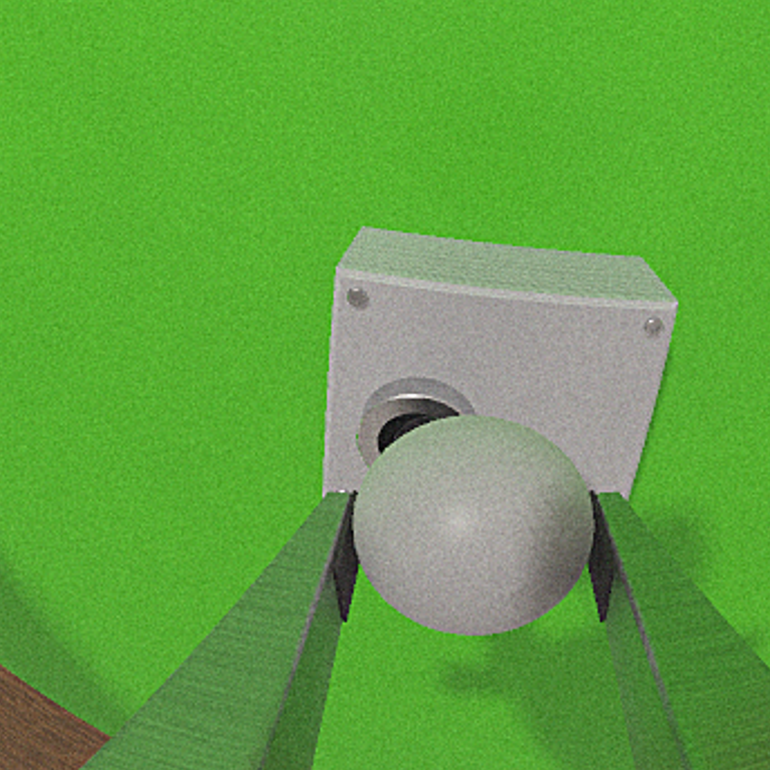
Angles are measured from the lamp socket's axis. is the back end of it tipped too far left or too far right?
right

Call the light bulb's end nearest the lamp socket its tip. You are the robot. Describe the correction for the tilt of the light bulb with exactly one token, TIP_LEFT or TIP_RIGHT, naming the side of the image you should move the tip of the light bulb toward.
TIP_RIGHT

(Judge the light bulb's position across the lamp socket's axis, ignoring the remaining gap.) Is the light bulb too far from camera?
No

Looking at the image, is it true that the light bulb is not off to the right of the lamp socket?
No

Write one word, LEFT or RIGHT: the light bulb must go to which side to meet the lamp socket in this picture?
LEFT

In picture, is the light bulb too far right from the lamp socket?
Yes

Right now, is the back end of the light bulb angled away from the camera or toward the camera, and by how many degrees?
Toward the camera, 17 degrees

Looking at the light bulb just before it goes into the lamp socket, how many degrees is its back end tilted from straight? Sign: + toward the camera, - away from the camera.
+17°

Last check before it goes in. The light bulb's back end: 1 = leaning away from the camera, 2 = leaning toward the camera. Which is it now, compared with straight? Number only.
2
